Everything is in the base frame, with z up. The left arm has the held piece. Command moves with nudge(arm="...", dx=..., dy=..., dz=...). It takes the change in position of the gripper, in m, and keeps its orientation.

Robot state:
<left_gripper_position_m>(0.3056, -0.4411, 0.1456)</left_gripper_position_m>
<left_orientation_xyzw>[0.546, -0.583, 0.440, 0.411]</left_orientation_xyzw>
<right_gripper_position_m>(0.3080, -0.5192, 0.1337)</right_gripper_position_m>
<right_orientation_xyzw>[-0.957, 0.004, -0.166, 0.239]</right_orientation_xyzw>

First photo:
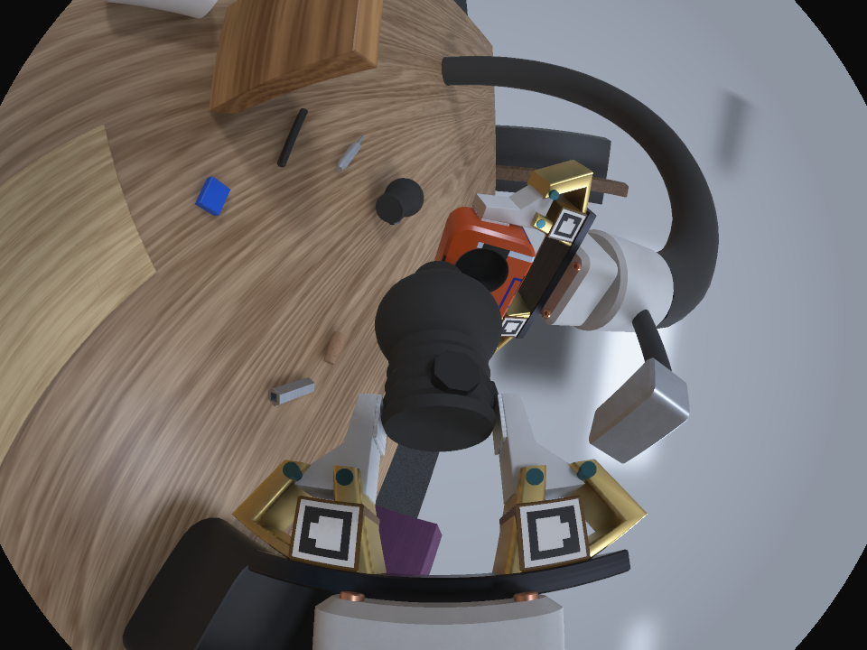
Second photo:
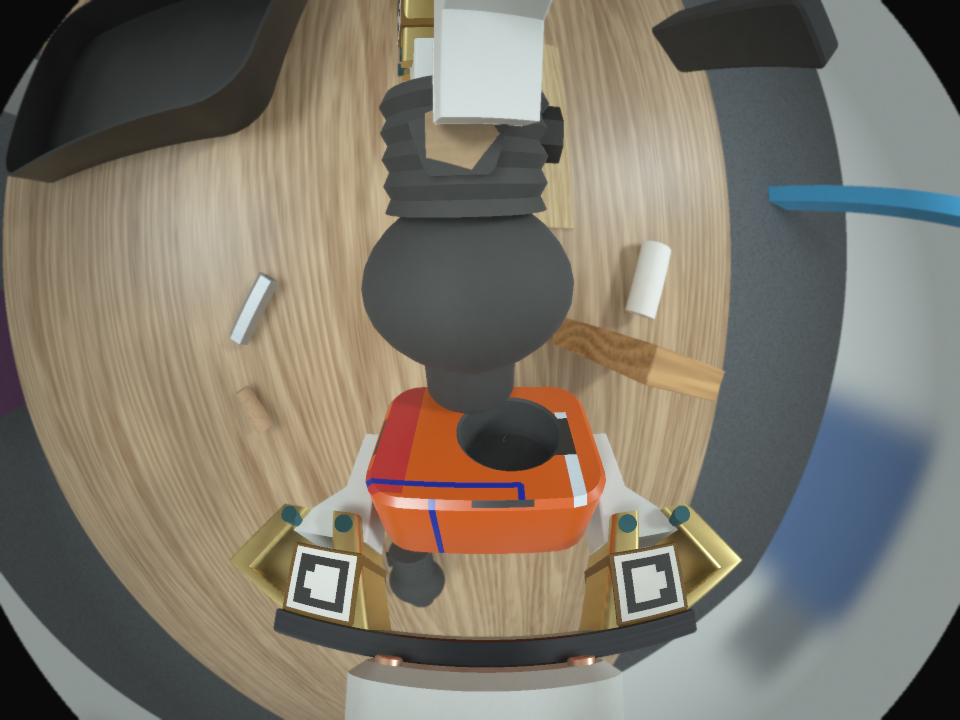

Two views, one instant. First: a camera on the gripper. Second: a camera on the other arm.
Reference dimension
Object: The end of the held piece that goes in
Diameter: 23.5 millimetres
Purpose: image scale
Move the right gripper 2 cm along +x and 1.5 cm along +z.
nudge(arm="right", dx=0.0200, dy=0.0000, dz=0.0150)
